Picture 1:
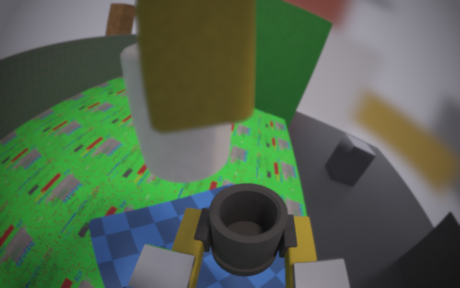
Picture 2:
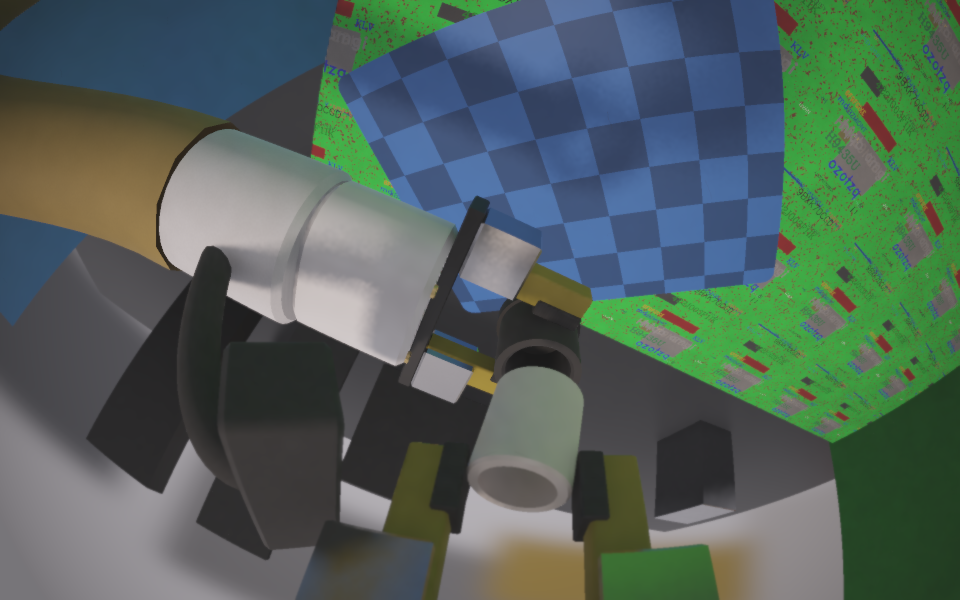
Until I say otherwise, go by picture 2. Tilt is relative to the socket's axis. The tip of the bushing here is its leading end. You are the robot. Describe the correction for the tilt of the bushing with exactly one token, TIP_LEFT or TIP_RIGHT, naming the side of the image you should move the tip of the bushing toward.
TIP_LEFT
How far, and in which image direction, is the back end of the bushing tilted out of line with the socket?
9° to the left
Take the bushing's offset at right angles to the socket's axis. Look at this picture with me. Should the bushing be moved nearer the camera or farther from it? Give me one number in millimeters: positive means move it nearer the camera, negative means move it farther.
-22.5 mm
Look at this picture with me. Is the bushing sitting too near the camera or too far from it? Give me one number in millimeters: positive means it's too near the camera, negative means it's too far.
+22.5 mm
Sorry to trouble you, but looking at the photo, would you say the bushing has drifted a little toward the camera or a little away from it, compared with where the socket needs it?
toward
